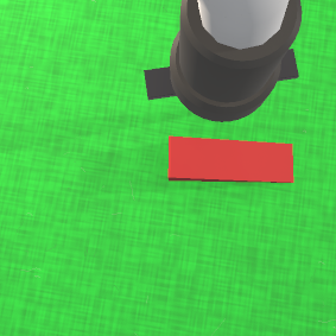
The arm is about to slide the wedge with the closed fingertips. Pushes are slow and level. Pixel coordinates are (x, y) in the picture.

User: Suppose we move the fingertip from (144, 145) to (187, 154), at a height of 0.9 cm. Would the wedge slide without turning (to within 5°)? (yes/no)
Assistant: yes
